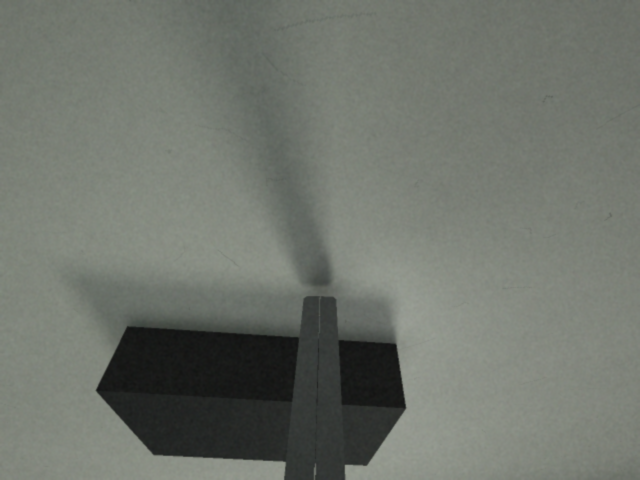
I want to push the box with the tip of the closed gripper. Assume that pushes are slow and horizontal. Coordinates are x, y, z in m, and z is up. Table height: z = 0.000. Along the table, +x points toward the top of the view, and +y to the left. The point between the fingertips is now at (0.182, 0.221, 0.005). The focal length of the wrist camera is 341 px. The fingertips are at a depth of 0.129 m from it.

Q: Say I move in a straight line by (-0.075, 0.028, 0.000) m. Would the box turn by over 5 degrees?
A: No.

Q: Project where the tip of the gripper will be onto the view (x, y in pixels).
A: (268, 384)

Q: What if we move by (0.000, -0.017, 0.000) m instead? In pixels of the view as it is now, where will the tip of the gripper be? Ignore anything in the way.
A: (365, 302)

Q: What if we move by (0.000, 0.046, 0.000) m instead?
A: (199, 299)

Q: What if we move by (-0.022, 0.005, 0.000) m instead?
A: (307, 331)
